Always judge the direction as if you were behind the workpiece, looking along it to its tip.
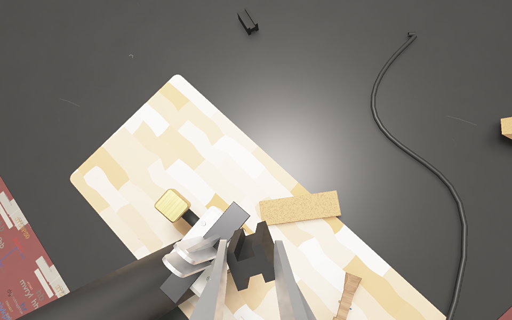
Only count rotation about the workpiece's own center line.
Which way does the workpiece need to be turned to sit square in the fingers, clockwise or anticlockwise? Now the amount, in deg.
21° clockwise

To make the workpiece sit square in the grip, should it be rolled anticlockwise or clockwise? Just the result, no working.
Clockwise
